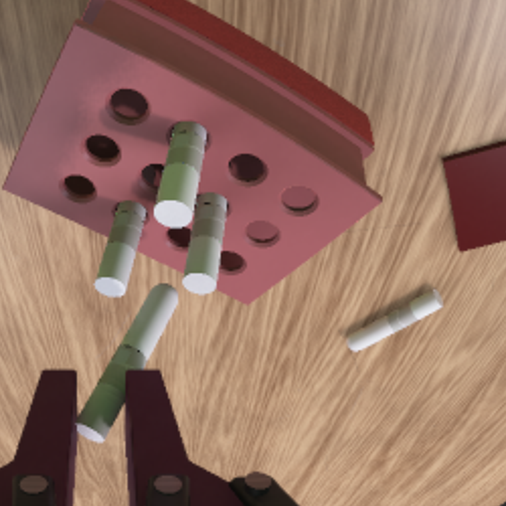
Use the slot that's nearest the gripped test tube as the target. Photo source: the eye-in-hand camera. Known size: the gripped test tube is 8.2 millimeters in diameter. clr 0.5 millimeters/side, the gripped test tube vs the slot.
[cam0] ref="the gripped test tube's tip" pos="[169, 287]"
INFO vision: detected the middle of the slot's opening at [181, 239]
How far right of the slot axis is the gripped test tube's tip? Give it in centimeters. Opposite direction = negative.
-0.1

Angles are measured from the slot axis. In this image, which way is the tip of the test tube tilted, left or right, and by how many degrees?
Right, 14 degrees

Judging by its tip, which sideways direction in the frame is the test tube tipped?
Right

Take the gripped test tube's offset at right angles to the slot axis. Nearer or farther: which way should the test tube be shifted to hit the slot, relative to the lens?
Nearer

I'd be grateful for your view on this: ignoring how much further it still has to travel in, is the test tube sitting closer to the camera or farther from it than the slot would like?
farther
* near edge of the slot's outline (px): [183, 228]
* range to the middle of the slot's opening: 15.9 cm

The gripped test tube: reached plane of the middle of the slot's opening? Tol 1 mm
no
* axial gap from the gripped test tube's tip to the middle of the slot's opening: 1.6 cm
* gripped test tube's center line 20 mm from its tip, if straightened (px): [156, 349]
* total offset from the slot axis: 0.2 cm
